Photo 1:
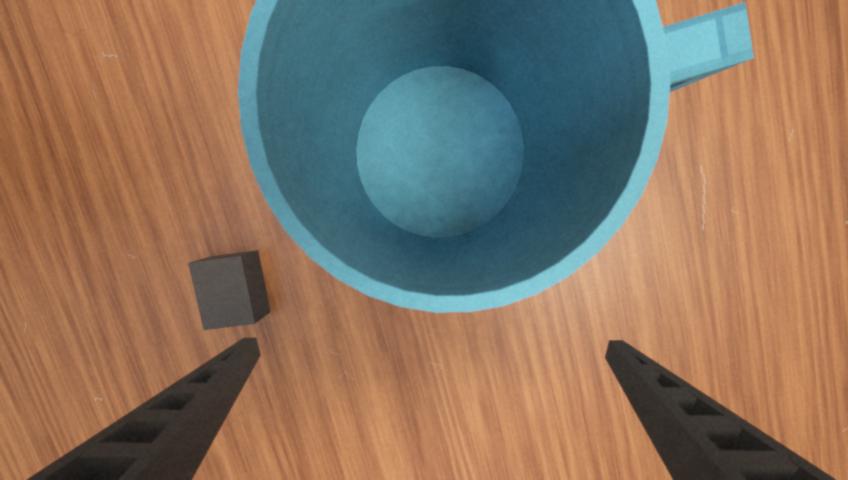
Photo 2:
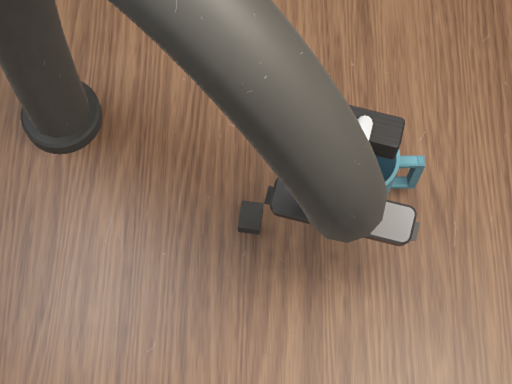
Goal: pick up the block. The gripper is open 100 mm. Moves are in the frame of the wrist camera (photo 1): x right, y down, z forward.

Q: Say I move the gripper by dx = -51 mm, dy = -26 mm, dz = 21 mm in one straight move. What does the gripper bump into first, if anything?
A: The mug

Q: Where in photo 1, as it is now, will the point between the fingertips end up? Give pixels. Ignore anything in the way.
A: (282, 253)

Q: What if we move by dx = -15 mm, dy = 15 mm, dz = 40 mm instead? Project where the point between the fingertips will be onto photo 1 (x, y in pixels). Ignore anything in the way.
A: (392, 354)

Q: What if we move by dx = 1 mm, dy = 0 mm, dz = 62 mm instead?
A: (430, 306)

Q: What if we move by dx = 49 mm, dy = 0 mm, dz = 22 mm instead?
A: (570, 328)

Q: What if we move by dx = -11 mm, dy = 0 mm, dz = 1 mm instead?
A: (394, 346)

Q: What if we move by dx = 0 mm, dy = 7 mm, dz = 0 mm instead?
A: (431, 371)

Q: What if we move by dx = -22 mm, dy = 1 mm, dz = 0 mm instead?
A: (353, 351)

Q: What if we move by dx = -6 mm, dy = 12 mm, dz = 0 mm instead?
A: (409, 389)

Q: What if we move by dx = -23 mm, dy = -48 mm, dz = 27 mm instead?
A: (367, 193)
